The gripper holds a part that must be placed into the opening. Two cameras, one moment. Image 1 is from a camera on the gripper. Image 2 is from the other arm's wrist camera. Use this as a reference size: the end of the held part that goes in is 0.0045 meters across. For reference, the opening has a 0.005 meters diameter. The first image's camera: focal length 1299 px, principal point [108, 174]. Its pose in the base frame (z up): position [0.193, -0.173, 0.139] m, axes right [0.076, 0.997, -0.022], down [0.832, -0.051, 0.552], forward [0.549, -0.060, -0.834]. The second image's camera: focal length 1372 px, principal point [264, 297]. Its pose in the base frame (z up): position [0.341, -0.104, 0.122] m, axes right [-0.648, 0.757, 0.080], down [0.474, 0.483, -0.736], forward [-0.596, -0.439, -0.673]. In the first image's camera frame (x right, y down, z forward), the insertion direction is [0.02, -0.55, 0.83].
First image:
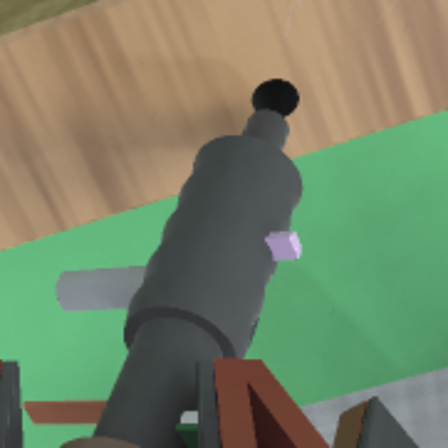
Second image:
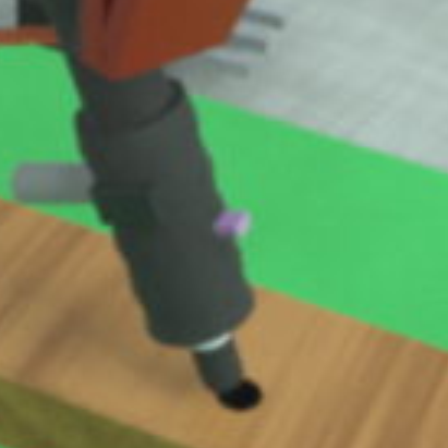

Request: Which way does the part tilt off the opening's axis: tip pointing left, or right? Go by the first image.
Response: right

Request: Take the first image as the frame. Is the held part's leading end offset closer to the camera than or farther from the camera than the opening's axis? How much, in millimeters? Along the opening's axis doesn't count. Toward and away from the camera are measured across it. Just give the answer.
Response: 1.4 mm farther

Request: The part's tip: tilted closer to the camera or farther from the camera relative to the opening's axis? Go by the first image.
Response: closer

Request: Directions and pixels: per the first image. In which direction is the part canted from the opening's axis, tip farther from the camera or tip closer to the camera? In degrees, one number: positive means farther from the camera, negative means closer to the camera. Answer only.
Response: -5

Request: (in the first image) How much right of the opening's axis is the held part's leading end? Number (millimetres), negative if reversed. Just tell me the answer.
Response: -1.1

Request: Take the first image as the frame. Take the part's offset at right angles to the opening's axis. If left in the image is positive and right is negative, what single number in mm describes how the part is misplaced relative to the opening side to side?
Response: +1.1 mm
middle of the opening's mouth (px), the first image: [275, 99]
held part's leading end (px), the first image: [268, 126]
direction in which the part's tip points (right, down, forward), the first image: [0.33, -0.64, 0.70]
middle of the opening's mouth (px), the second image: [238, 394]
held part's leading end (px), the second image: [223, 378]
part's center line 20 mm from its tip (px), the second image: [167, 216]
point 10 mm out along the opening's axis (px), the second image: [245, 324]
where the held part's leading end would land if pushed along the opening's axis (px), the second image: [222, 397]
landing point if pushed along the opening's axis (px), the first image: [266, 112]
